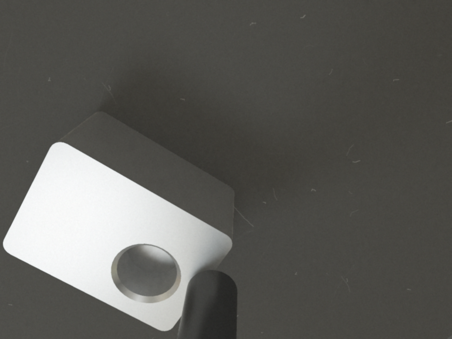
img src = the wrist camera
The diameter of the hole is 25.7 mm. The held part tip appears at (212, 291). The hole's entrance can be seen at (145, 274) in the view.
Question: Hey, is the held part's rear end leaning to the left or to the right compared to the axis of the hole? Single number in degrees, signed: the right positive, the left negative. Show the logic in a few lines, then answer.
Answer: Tip at (212, 291)
20 mm back along its center line: (208, 324)
If it were straight, that would be at (208, 324)
The difference has a component of 0.0 px to the left
At about 2.66 px/mm, that's 0.0 / 2.66 = 0.0 mm
Its rear end leans asin(0.0 / 20) = 0° that way
Answer: 0
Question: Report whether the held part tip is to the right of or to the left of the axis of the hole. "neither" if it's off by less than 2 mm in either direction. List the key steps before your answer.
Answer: Tip at (212, 291), hole at (145, 274)
Gap along the axis ≈ 2.5 mm
Pushed straight in, it lands at (212, 287)
Its miss has a component of 67.9 px to the right
Scale that way ≈ 2.38 px/mm
Offset = 67.9 / 2.38 = 28.5 mm
Answer: right
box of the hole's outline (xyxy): [115, 247, 176, 299]
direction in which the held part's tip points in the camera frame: [0.03, -0.36, 0.93]
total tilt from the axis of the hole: 0°
